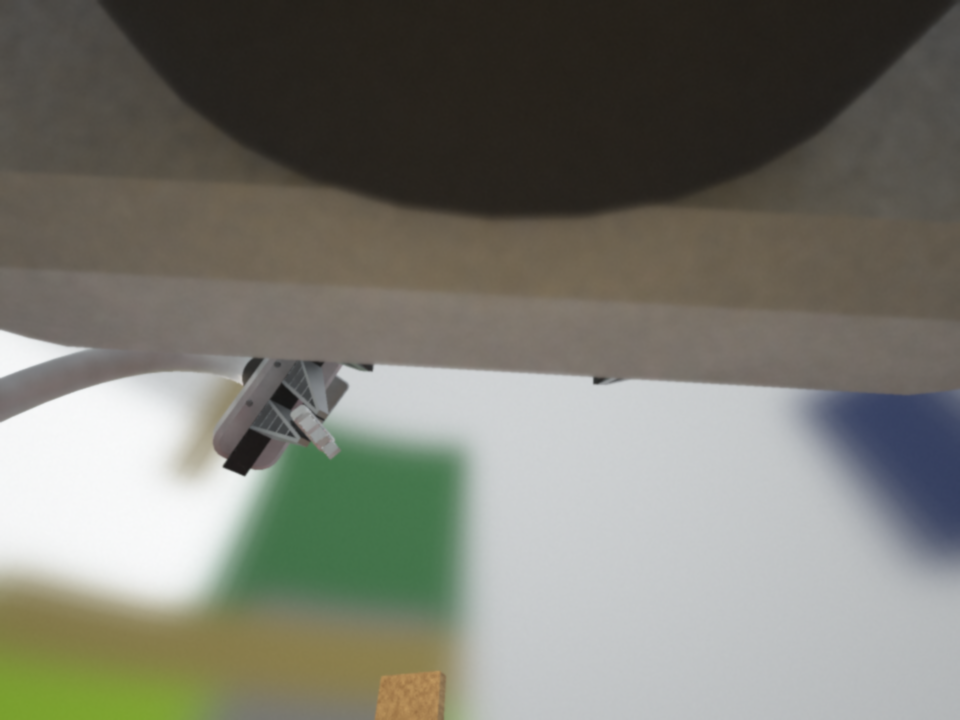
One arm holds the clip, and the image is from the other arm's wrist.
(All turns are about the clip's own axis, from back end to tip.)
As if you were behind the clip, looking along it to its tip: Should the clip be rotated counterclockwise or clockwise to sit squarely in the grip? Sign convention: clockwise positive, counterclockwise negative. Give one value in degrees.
20
